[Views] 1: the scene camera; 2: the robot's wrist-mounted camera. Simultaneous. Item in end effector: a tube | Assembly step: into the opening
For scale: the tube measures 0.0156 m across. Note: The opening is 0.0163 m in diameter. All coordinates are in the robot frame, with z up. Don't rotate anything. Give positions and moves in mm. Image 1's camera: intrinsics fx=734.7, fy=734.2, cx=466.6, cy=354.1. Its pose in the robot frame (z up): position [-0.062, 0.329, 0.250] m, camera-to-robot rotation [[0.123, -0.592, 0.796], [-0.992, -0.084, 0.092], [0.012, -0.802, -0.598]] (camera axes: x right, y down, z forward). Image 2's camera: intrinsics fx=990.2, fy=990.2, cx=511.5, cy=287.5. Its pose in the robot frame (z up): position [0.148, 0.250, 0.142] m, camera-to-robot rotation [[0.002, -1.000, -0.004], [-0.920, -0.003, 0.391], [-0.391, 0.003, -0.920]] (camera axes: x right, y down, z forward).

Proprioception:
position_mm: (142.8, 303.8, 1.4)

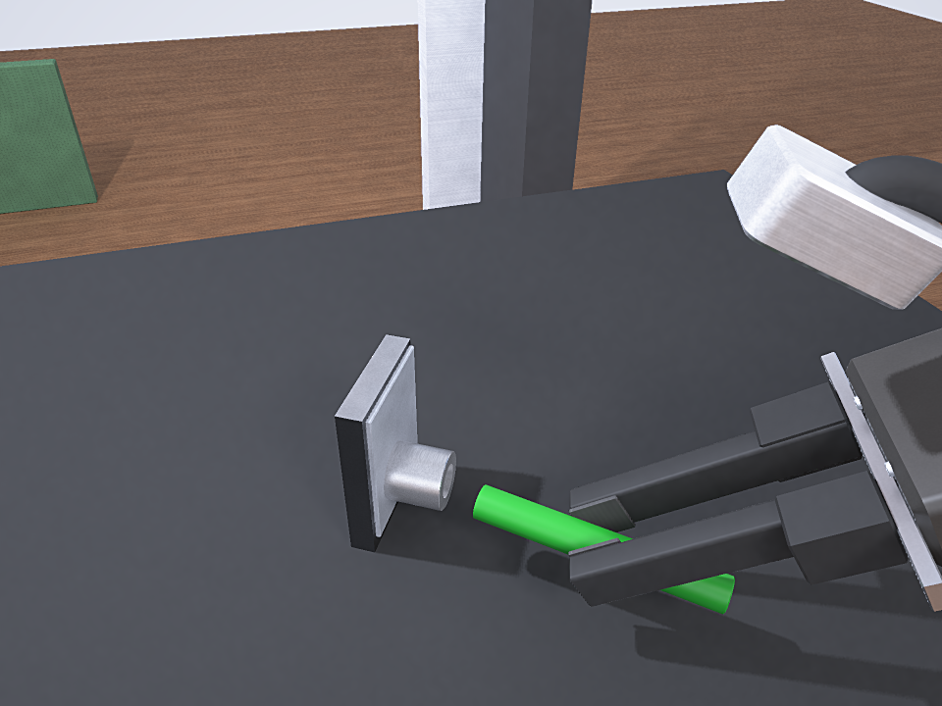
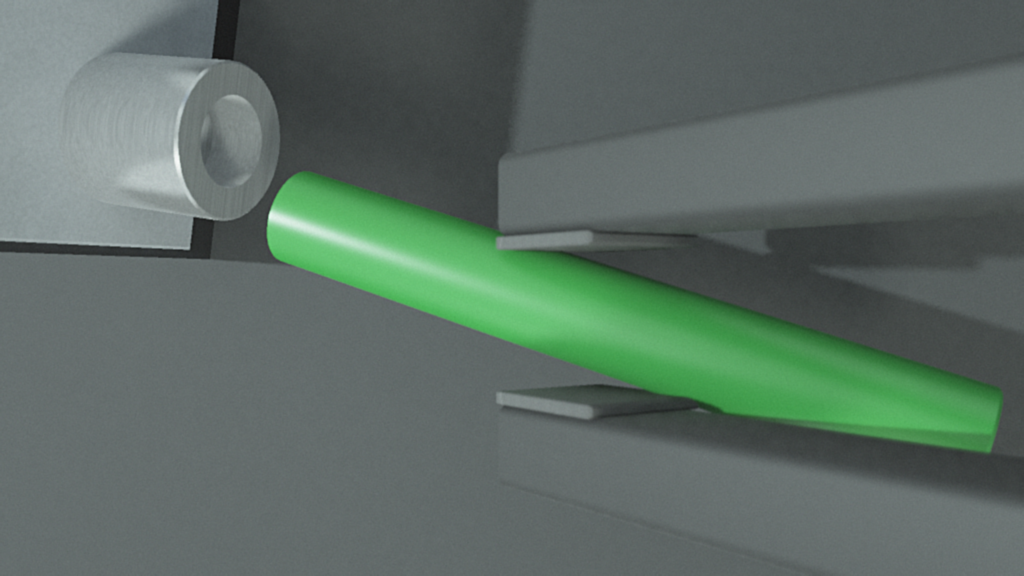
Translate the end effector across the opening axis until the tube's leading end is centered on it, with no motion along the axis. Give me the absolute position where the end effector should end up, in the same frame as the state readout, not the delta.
(154.0, 302.2, -2.3)
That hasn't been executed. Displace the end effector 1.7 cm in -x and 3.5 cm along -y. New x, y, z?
(125.8, 268.8, 1.4)
